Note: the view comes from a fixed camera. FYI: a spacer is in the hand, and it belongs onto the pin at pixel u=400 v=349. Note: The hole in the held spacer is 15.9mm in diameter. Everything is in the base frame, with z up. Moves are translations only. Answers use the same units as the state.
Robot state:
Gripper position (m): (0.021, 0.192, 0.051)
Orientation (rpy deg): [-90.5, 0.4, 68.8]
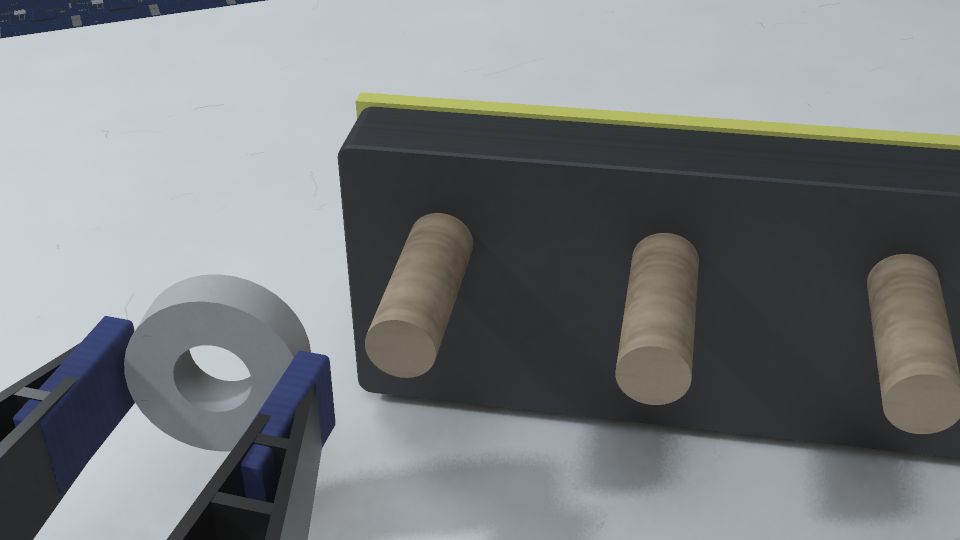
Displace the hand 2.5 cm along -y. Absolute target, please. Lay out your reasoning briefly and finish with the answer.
Now at (0.021, 0.192, 0.051)
Move by (0.000, -0.025, 0.000)
x: 0.021 + 0.000 = 0.021
y: 0.192 - 0.025 = 0.167
z: 0.051 + 0.000 = 0.051
=> (0.021, 0.167, 0.051)

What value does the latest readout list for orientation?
[-90.5, 0.4, 68.8]
